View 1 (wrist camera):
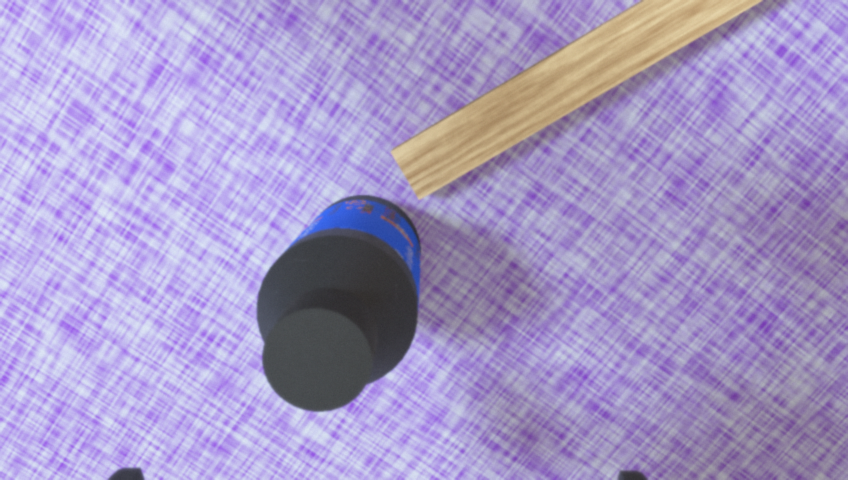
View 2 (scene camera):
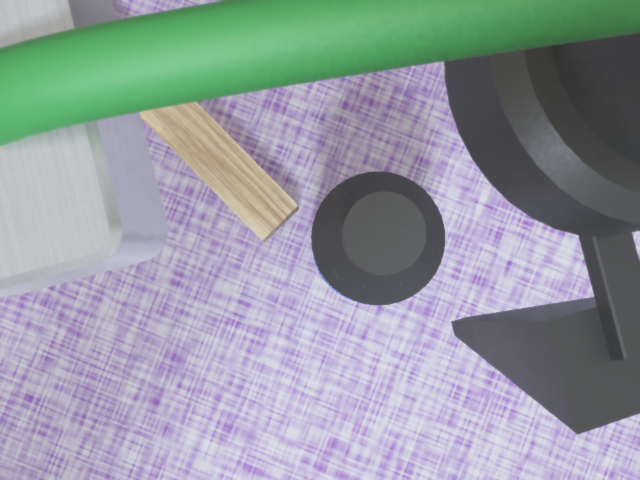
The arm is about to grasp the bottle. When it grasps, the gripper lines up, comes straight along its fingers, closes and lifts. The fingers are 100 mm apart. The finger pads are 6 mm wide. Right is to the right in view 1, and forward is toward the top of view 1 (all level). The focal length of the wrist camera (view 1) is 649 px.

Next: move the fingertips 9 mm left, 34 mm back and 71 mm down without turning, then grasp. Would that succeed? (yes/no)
no
